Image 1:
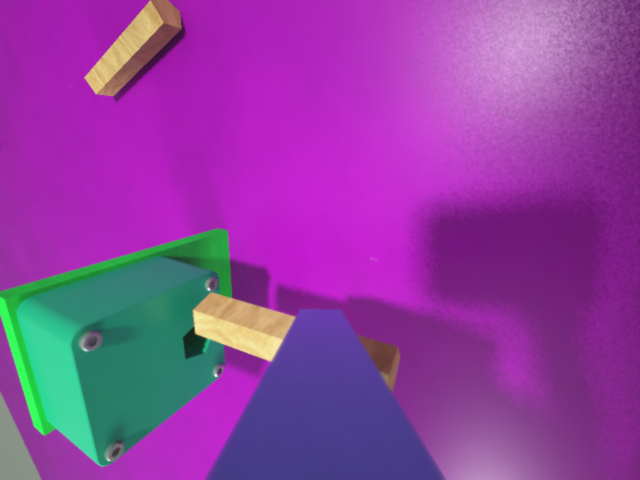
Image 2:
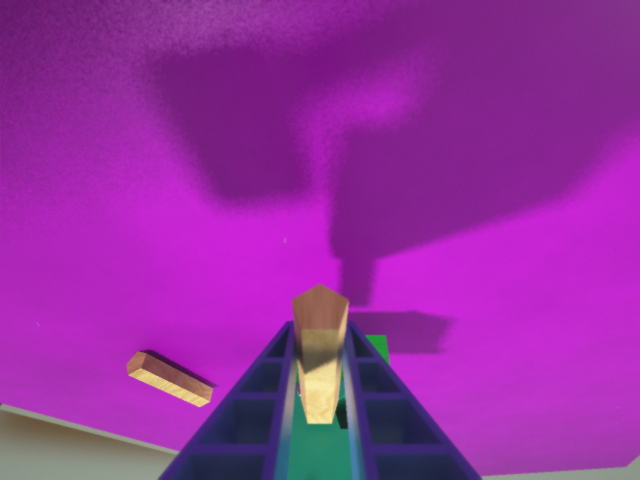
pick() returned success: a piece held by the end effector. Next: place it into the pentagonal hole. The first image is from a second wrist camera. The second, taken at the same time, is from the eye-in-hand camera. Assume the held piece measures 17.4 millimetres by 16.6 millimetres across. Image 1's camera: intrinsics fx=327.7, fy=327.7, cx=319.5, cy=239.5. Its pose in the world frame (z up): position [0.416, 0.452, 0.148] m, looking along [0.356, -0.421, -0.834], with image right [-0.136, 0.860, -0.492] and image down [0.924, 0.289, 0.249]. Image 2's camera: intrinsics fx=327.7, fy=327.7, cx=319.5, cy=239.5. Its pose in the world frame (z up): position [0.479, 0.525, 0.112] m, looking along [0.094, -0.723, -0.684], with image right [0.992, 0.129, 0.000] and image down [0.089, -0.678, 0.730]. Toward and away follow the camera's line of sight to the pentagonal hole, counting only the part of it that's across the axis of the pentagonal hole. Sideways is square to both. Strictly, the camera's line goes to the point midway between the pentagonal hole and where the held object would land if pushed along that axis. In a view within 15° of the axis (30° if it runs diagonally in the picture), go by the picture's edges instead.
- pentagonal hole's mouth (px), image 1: (198, 339)
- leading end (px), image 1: (207, 313)
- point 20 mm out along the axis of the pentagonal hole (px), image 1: (231, 354)
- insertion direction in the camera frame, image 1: [-0.87, -0.17, 0.46]
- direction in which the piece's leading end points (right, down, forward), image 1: [-0.90, -0.15, 0.41]
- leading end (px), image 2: (319, 406)
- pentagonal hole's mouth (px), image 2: (351, 411)
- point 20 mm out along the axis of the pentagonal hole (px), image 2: (354, 397)
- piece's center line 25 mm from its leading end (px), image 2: (319, 383)
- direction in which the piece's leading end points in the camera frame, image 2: [0.00, 0.72, 0.69]
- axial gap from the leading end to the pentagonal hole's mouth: 8 mm
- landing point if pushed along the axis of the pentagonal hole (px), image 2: (319, 411)
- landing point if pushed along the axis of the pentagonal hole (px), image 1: (195, 308)
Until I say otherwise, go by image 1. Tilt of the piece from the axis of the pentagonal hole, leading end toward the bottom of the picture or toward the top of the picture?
down
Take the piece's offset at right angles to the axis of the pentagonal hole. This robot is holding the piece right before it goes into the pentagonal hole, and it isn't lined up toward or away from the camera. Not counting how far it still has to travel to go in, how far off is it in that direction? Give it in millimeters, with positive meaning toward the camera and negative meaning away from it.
+10 mm
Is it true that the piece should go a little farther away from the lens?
Yes
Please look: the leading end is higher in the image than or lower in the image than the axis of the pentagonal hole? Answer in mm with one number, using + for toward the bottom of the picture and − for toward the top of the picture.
-11
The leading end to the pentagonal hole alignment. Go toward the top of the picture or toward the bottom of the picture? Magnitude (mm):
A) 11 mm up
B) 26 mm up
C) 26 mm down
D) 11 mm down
D
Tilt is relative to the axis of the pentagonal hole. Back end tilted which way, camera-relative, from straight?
Away from the camera.
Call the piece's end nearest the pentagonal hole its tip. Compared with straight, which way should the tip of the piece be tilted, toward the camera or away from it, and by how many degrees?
Away from the camera, 2°
